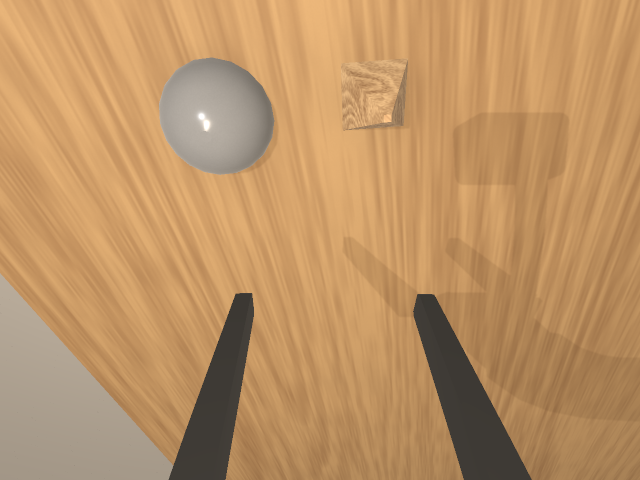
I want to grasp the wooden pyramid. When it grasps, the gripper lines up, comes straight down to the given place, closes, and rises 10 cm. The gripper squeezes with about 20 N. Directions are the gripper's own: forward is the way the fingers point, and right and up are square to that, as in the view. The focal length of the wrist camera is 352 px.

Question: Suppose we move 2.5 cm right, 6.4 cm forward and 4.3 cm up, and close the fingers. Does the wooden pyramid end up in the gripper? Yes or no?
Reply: No

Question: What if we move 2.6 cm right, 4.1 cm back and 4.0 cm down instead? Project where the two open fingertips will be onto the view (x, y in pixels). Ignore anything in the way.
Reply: (320, 467) and (494, 465)

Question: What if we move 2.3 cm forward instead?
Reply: (260, 263) and (402, 264)

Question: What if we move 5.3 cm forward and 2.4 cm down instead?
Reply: (270, 264) and (383, 265)

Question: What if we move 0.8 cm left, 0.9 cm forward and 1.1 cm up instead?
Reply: (232, 264) and (394, 265)

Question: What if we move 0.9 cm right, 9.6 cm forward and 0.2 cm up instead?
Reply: (289, 185) and (392, 187)

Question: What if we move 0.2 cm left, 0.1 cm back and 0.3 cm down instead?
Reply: (249, 309) and (409, 309)

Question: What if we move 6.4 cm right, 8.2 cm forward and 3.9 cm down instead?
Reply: (377, 255) and (472, 255)
